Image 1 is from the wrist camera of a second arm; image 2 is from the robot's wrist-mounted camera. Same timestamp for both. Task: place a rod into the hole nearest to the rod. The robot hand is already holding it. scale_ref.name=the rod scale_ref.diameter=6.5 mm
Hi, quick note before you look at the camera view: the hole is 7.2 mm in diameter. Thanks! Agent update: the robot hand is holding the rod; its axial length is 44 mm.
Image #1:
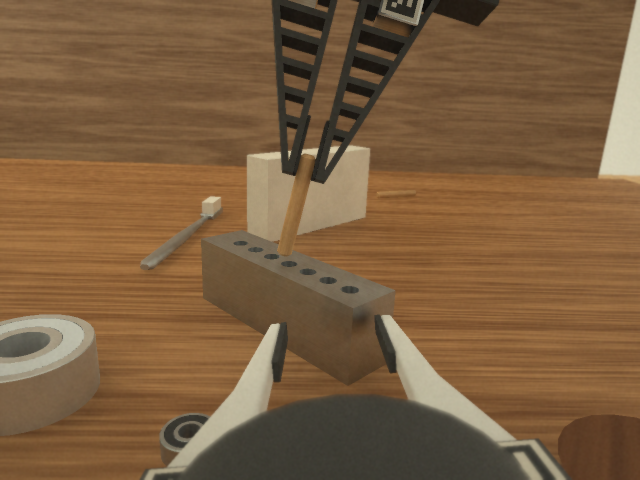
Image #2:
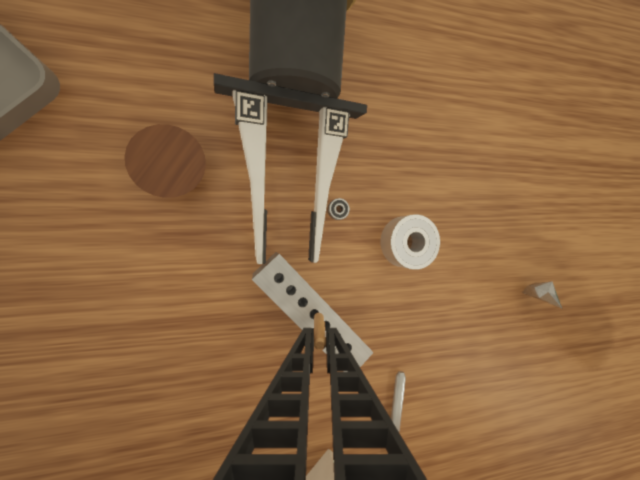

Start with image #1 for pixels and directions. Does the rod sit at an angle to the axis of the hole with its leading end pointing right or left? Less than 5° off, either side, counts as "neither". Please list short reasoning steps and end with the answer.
Leading end at [283, 254]
30 mm back along its center line: [300, 187]
If it were straight, that would be at [285, 186]
The difference has a component of 15.6 px right
At about 2.42 px/mm, that's 15.6 / 2.42 = 6.4 mm
Its rear end leans asin(6.4 / 30) = 12° that way, so its leading end points left
Final answer: left
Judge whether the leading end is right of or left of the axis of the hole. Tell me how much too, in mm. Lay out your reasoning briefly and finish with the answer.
Leading end at [283, 254], hole at [289, 263]
Gap along the axis ≈ 3.8 mm
Pushed straight in, it lands at [283, 263]
Its miss has a component of 5.6 px left
Scale that way ≈ 2.32 px/mm
Offset = 5.6 / 2.32 = 2.4 mm
Final answer: left, 2.4 mm
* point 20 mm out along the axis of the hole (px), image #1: [290, 219]
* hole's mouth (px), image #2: [314, 314]
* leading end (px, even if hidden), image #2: [319, 316]
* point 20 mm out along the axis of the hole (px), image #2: [321, 323]
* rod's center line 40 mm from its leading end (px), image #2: [320, 341]
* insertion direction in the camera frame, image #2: [-0.23, -0.01, 0.97]
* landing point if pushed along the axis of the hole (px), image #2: [317, 315]
